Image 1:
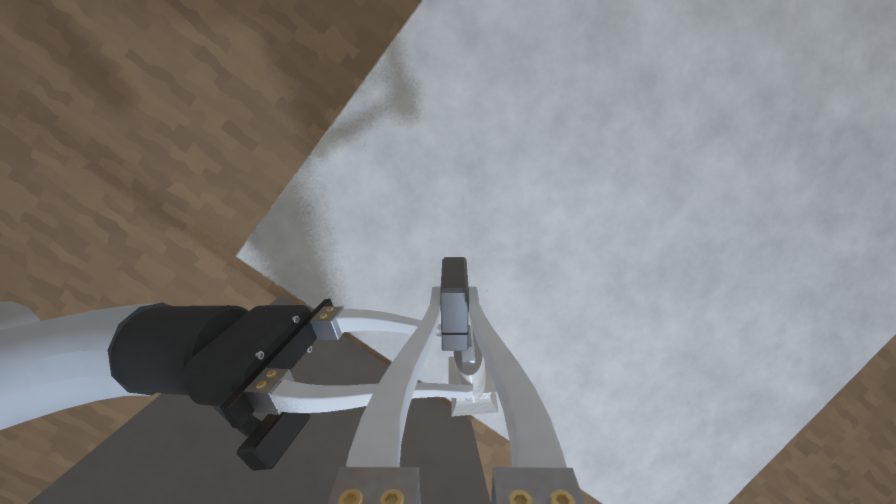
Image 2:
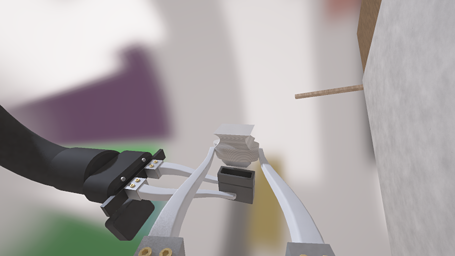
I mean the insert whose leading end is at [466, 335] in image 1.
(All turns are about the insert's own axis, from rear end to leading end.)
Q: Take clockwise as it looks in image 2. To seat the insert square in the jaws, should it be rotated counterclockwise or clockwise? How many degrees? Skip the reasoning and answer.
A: counterclockwise, 15°
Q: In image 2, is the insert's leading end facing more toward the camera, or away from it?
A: away
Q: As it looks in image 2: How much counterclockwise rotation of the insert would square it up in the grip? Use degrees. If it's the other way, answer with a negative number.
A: +15
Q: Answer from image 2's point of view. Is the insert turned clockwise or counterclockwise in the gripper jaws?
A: clockwise
